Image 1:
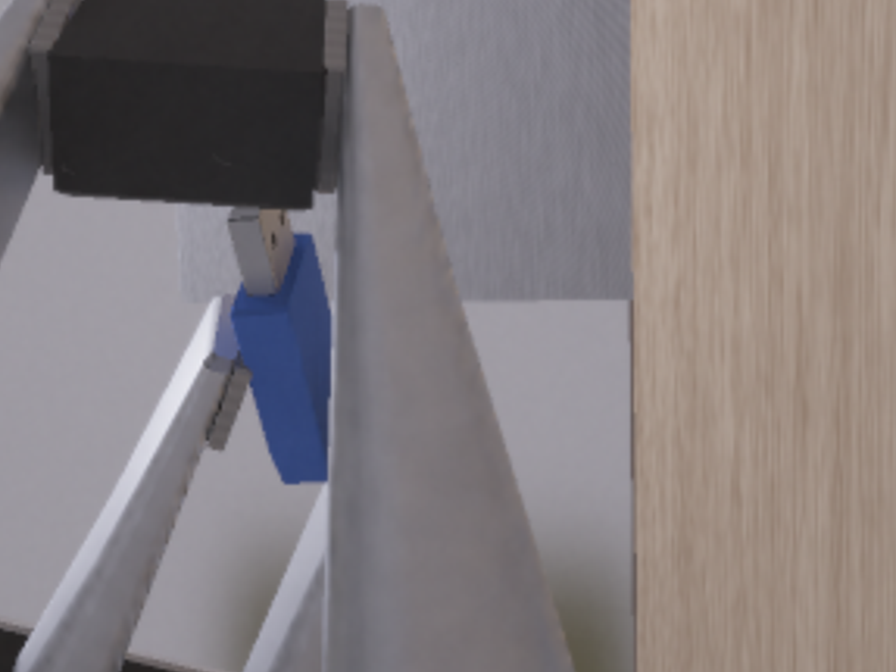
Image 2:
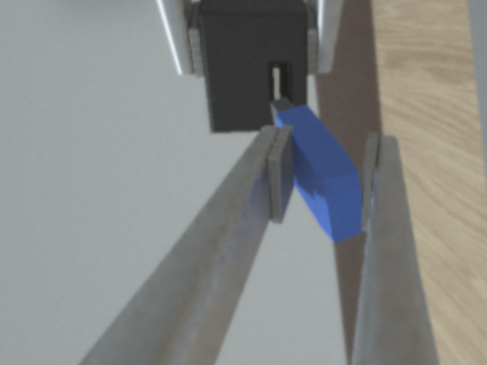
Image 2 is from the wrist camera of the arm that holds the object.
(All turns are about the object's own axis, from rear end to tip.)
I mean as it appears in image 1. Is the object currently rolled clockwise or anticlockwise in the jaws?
clockwise
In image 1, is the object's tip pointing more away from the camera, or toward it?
toward
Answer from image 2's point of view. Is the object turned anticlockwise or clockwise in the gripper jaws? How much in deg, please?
anticlockwise, 8°
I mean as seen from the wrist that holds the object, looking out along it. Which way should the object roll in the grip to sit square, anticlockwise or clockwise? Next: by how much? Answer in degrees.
clockwise, 8°
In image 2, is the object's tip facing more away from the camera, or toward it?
away
